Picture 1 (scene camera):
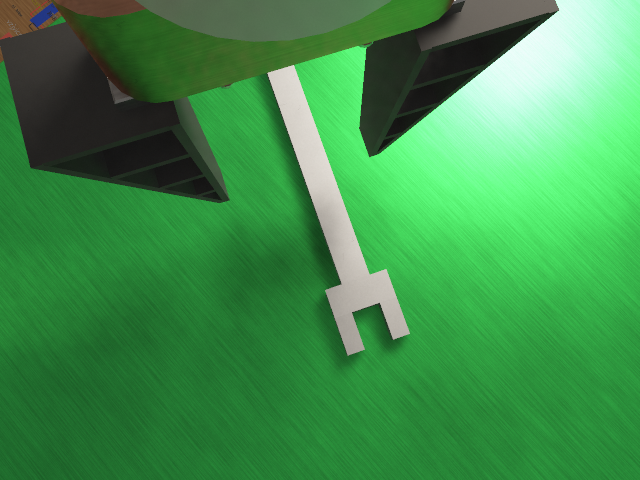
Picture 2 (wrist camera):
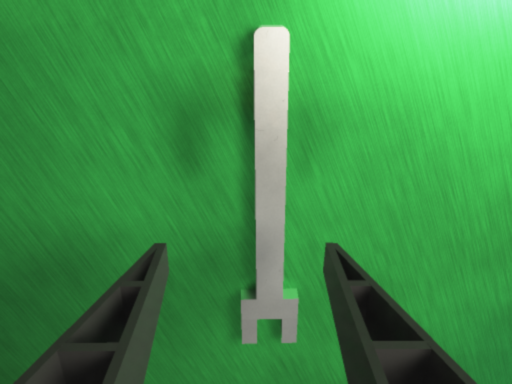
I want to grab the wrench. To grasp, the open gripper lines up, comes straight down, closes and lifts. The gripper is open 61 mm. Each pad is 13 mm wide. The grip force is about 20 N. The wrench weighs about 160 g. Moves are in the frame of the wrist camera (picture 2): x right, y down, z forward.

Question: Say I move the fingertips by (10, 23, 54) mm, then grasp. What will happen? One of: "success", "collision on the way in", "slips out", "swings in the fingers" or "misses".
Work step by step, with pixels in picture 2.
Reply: Open fingertips: (209, 285) and (327, 284)
Their height above the table: 4 mm
Way in: clear.
The fingers overlap it by 4 mm from their tips.
Width at the pads: 29 mm
Once gripped, the pads press on it head-on.
Weight: about 160 g
Center of mass: (269, 224), 39 mm horizontally from the middle of where it's gripped
The pads can hold that.
Answer: success

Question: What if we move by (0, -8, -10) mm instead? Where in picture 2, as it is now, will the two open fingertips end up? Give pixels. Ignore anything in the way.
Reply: (161, 238) and (328, 238)
